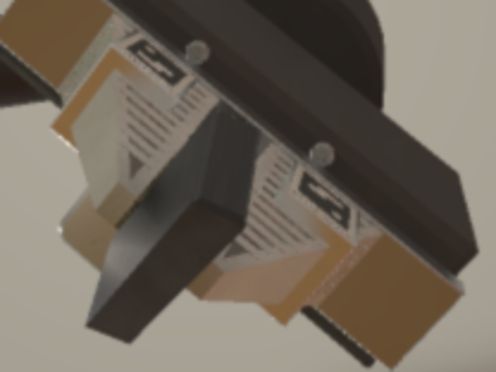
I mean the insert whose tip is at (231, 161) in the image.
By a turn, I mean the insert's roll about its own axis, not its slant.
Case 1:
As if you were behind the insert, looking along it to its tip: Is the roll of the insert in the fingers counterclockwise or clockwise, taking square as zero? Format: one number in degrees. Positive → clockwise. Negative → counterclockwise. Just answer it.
20
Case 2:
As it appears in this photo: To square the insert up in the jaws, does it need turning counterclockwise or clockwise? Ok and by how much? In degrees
Clockwise, 20 deg
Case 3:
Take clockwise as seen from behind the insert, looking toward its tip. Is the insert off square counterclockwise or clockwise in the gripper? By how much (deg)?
Clockwise, 20 deg
